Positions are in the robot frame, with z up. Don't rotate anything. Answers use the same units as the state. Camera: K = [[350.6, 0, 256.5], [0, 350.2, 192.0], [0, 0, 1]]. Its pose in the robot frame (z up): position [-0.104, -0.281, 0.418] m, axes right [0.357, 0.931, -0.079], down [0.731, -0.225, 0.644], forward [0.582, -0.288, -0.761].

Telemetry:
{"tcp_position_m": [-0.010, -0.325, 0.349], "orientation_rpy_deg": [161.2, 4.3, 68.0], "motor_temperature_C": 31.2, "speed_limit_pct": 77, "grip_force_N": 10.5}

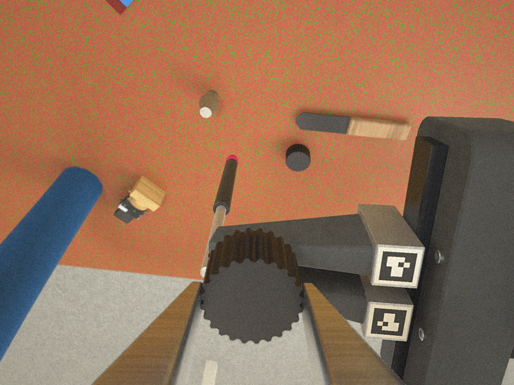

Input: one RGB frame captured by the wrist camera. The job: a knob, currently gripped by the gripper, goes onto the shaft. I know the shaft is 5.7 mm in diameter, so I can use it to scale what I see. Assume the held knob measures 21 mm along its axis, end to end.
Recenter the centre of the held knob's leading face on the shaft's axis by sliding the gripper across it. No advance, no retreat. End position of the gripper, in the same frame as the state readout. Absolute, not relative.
[-0.009, -0.345, 0.353]
